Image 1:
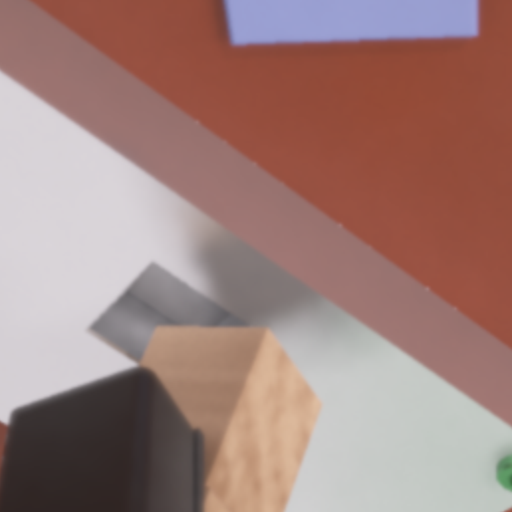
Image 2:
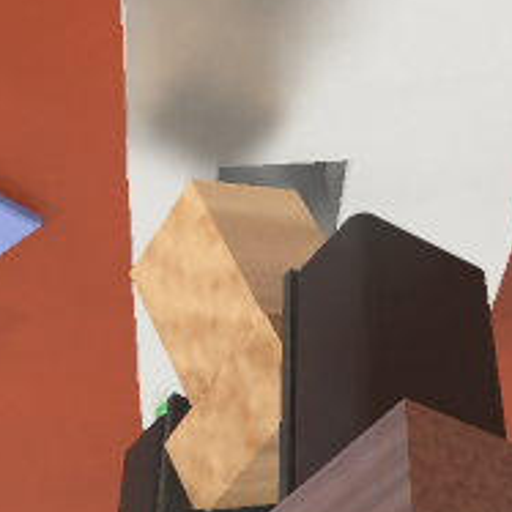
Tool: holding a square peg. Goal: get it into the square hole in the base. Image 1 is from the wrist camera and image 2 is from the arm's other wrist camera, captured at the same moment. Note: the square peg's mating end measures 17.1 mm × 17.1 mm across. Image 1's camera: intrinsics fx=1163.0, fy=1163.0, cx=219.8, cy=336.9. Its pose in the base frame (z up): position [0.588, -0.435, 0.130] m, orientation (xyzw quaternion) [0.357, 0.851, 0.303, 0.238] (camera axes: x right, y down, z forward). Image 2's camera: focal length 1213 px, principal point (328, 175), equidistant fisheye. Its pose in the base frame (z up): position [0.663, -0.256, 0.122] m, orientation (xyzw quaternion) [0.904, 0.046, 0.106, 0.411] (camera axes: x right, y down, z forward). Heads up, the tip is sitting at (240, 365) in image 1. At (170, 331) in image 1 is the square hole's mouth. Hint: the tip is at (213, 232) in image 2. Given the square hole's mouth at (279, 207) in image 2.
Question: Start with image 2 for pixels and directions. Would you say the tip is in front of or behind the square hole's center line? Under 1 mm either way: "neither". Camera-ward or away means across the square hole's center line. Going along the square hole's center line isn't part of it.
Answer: in front
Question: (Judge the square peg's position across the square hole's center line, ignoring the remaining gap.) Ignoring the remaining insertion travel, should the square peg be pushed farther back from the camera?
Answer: Yes.
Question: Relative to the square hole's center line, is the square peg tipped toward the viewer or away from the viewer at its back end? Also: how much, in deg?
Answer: away, 1 degree
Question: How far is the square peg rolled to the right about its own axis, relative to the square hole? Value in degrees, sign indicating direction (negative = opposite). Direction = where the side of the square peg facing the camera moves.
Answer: 30
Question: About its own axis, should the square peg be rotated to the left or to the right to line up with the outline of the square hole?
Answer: left
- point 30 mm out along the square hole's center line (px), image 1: (117, 497)
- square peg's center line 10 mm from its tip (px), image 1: (214, 429)
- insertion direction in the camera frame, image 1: [0.19, -0.69, 0.70]
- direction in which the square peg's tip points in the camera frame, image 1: [0.34, -0.81, 0.48]
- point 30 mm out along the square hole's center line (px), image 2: (311, 392)
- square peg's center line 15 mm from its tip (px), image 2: (260, 320)
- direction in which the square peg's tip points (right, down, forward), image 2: [-0.43, -0.70, 0.57]
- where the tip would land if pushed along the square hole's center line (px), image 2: (207, 179)
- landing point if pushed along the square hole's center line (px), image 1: (251, 319)
